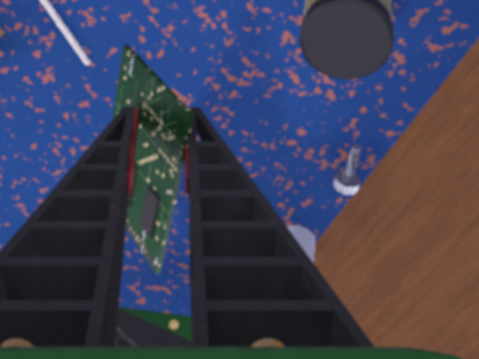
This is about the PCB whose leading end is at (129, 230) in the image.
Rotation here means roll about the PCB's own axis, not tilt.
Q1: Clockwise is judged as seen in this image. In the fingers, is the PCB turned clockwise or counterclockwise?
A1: Counterclockwise

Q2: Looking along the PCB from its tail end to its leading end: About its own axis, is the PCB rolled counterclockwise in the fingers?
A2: Yes
